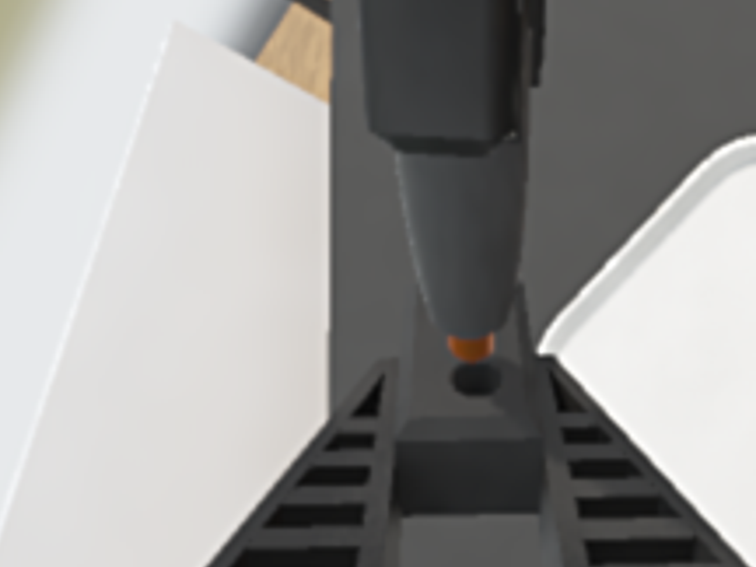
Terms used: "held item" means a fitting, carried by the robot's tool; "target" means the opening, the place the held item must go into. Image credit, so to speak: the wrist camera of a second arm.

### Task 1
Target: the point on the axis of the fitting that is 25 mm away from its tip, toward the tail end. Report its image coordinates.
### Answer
(464, 195)
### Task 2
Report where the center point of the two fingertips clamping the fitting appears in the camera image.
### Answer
(467, 108)
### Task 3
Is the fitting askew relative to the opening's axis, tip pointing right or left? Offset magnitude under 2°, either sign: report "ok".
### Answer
ok
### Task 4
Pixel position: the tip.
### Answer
(472, 344)
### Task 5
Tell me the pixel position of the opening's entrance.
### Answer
(477, 378)
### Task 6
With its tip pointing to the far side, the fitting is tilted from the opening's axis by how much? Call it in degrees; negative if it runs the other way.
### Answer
11
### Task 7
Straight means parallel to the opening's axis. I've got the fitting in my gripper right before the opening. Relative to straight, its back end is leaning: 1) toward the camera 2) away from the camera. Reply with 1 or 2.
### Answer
1
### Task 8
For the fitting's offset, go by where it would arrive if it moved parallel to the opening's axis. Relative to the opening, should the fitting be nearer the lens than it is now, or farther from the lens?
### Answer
Nearer
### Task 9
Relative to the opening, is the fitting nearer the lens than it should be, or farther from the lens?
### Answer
Farther
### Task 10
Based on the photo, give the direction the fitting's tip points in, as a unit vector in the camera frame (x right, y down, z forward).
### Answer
[0.03, 0.71, 0.71]
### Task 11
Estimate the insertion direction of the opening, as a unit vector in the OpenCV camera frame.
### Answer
[0.01, 0.83, 0.56]
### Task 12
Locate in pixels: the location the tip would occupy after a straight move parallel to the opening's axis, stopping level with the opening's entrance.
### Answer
(472, 364)
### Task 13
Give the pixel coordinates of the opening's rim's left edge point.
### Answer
(451, 378)
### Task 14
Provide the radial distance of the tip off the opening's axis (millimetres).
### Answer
2.7 mm
